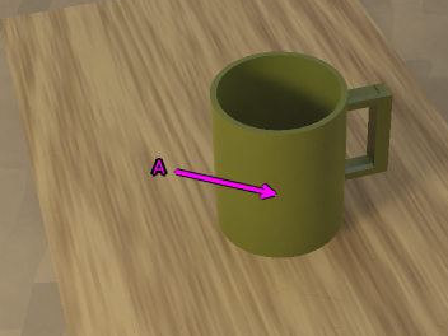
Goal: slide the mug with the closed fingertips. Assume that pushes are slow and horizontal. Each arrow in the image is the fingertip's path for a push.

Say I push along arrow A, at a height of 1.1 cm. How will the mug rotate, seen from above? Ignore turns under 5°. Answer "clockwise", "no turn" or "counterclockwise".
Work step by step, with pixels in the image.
The push goes from (177, 171) to (273, 193).
In the image, it goes mostly right.
The center of mass is at (289, 160). Projected to the push's height, it's at (289, 196).
The push's line passes through the center of mass.
Pushing right, through the center of mass, slides it with almost no turn.
Answer: no turn
